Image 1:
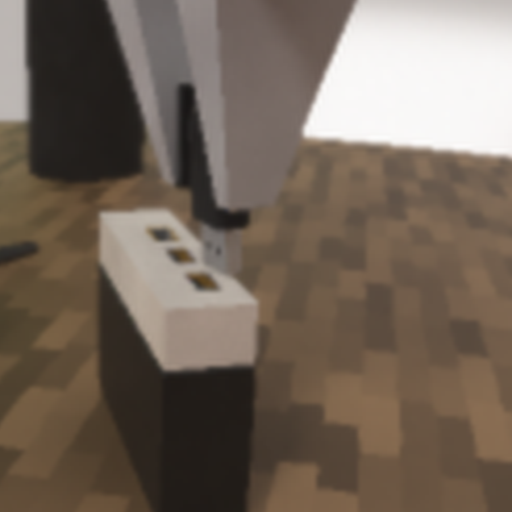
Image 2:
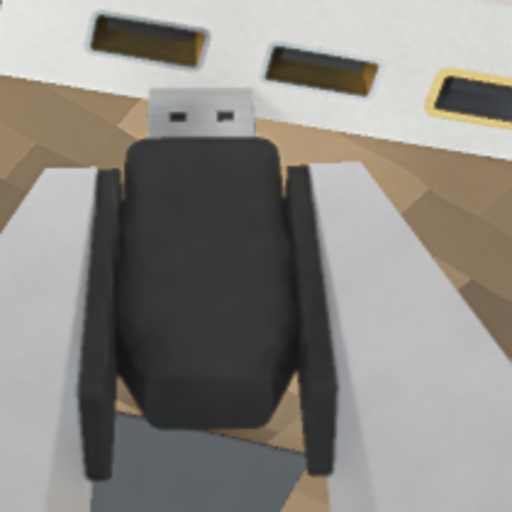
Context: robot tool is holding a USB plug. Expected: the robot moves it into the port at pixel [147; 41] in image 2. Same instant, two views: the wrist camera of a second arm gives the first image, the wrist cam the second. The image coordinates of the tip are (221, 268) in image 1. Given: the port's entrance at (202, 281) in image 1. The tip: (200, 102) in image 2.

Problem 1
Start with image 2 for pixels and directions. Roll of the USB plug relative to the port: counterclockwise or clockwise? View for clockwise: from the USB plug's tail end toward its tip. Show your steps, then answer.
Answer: Across its tip, its midline runs from (149, 103) to (252, 102)
Matched to the port, that would run from (150, 93) to (250, 111)
So it's rolled about 13° counterclockwise
Answer: counterclockwise
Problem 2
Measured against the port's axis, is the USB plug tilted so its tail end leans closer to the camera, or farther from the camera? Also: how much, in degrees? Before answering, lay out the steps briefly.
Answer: If it were straight, the USB plug would be seen about 40° from end-on
It's seen about 36° from end-on
Its tail end leans 40 - 36 = 4° closer to the camera, so its tip points farther from the camera
Answer: 4° closer
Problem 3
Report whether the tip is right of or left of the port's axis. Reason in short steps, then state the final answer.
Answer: Tip at (200, 102), port at (147, 41)
Gap along the axis ≈ 0.3 mm
Pushed straight in, it lands at (200, 100)
Its miss has a component of 53.7 px right
Scale that way ≈ 8.69 px/mm
Offset = 53.7 / 8.69 = 6.2 mm
Answer: right
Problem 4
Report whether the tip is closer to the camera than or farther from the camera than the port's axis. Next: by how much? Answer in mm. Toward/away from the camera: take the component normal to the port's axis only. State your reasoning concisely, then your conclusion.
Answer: Image 2: tip at (200, 102), port at (147, 41)
Image 1: tip at (221, 268), port at (202, 281)
Let g be the gap along the axis, d the offset away from image 2's camera, and s the offset to the right in image 2
s ≈ 6.2 mm
In image 2 it looks 6.8 mm out along the axis: 0.6 g + 0.8 d - 0.03 s = 6.8
In image 1 it looks 3.3 mm out along the axis: 0.95 g + 0.15 d + 0.28 s = 3.3
Solving: g = 0.3 mm, d = 8.5 mm
Answer: 8.5 mm farther
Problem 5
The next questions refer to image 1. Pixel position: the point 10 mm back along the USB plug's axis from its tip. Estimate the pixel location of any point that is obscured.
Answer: (220, 229)
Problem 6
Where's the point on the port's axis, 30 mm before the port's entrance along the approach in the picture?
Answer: (206, 156)
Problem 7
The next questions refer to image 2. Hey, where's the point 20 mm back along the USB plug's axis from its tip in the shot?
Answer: (203, 221)
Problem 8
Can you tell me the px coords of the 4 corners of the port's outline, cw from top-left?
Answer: (96, 13), (206, 32), (197, 68), (88, 49)
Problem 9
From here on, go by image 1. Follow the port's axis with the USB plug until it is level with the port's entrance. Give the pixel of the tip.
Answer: (221, 269)
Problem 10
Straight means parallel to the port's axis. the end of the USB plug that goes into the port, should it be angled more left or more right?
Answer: left
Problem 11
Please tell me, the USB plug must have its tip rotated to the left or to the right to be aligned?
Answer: To the left.
